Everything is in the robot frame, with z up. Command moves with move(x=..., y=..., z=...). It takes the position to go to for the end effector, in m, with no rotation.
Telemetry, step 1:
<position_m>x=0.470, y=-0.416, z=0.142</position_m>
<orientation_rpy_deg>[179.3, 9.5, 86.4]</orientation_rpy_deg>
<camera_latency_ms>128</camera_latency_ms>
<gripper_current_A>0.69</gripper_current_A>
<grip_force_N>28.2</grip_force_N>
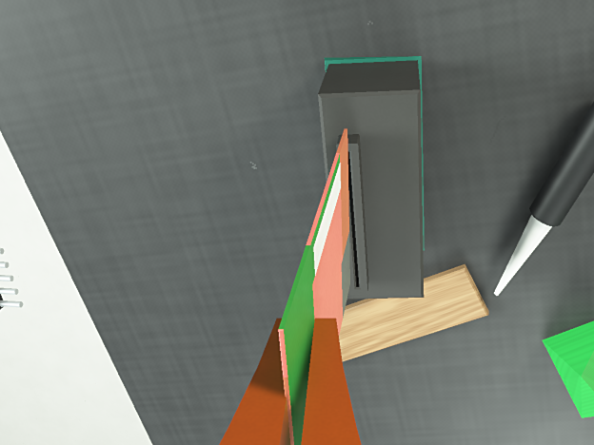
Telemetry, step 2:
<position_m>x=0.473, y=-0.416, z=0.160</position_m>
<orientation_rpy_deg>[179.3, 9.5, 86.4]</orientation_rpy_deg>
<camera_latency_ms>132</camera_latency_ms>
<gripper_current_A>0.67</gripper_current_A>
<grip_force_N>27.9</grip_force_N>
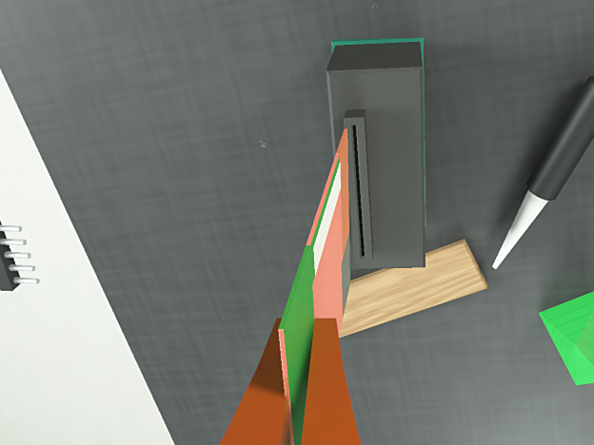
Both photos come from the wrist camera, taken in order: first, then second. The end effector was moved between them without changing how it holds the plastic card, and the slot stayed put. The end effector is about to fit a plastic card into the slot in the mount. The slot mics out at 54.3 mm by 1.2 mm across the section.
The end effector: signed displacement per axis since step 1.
x=0.003, y=0.000, z=0.018

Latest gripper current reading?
0.67 A
